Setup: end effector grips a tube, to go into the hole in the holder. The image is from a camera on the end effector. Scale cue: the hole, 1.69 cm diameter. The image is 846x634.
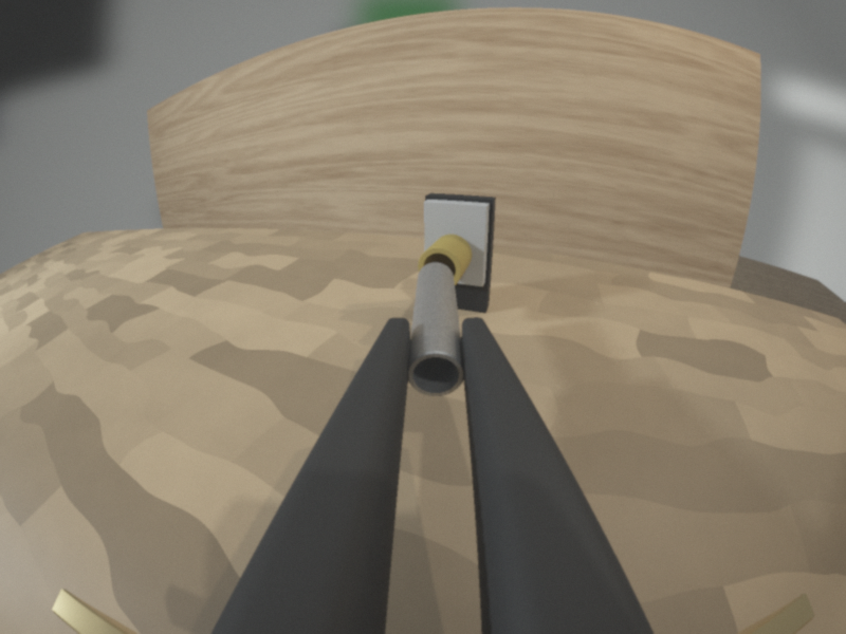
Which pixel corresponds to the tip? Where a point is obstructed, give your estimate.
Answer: [435, 279]

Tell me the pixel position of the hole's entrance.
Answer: [439, 269]

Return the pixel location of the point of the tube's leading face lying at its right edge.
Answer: [453, 279]

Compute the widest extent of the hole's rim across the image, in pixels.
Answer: 34 px

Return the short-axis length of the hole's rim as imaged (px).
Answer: 30 px

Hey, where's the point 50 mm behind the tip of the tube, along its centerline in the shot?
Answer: [435, 336]

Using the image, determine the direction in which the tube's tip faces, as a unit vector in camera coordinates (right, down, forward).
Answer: [0.03, -0.48, 0.88]

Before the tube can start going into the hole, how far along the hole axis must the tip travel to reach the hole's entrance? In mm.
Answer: 13 mm

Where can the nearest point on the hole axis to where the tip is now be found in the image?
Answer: [431, 278]

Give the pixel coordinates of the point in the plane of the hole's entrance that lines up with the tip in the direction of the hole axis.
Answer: [443, 269]

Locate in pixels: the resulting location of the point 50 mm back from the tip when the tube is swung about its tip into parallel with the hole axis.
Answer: [392, 333]

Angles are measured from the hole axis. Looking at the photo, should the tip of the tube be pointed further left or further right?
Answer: It should be pointed further right.

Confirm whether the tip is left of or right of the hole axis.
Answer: Right

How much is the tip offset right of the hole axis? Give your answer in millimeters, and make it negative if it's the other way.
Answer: 2
